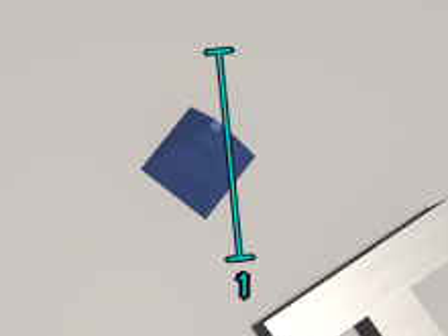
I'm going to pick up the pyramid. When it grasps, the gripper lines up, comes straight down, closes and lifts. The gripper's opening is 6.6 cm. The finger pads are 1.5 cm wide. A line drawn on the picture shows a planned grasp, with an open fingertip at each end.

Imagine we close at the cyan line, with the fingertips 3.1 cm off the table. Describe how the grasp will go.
It slips out as the fingers close.
